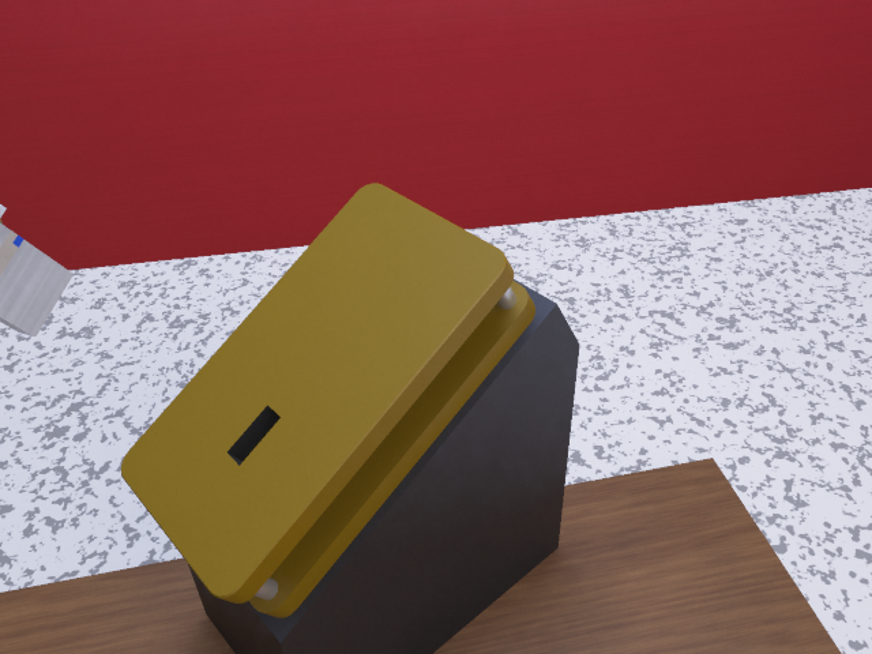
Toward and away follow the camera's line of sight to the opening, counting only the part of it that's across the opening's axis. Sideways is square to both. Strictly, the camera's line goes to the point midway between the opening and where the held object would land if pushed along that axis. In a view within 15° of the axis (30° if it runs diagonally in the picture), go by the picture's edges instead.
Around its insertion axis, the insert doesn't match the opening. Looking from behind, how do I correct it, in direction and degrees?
Clockwise by 21°
